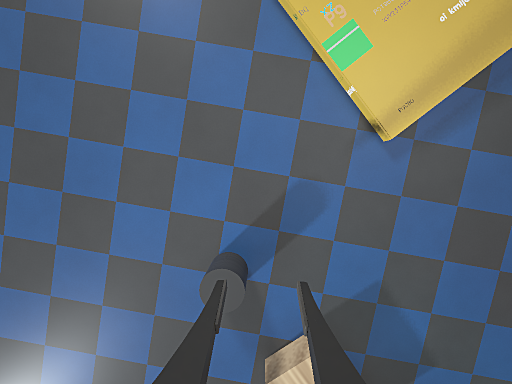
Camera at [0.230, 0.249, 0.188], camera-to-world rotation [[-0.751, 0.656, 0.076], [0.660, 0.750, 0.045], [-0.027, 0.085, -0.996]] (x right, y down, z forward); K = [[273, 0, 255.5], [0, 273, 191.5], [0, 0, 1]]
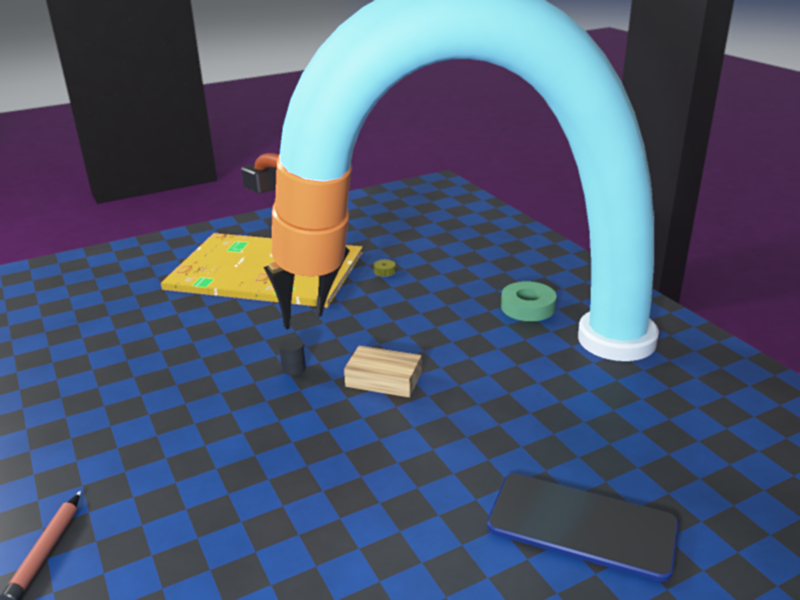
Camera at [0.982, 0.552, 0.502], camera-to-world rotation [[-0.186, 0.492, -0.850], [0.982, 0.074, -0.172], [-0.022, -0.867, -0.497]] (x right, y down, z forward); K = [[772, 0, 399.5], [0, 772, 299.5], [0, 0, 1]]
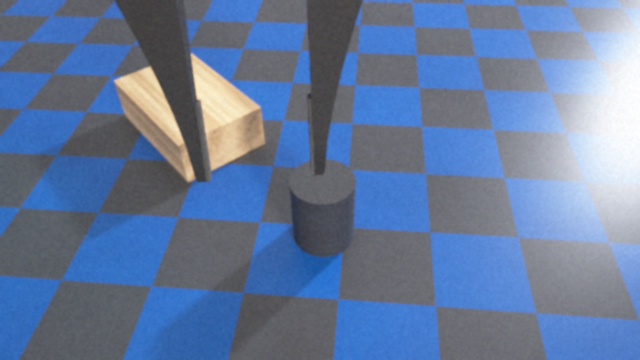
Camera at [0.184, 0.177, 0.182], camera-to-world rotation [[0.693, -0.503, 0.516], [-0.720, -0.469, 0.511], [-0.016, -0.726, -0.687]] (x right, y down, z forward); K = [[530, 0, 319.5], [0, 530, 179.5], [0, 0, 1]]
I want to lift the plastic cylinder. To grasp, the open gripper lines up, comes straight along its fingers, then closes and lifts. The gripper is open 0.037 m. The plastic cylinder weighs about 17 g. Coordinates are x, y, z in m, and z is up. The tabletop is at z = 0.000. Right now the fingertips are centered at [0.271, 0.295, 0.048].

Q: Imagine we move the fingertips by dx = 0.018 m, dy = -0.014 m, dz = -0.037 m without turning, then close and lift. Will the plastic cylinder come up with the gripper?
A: Yes
